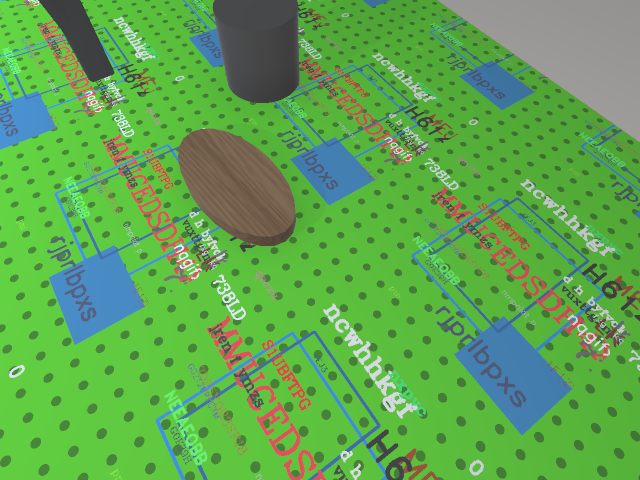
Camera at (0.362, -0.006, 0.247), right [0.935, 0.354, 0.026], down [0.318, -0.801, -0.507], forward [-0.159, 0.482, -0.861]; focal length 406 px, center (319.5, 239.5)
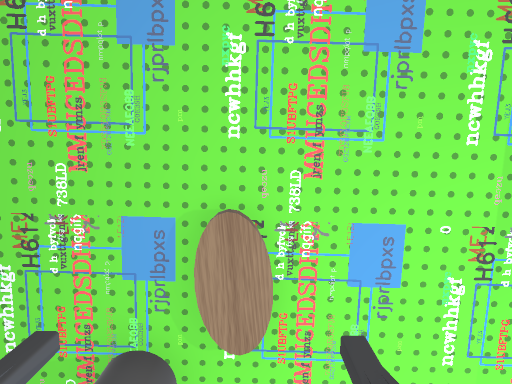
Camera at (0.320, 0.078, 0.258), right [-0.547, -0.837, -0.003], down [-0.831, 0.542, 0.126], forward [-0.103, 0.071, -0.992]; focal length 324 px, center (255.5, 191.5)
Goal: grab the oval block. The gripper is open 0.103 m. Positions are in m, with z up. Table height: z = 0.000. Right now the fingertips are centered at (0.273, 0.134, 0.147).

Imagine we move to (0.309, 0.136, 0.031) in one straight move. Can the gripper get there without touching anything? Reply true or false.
true

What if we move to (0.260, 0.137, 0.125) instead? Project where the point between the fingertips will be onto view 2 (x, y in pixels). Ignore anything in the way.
(220, 339)

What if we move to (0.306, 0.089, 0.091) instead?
(254, 186)
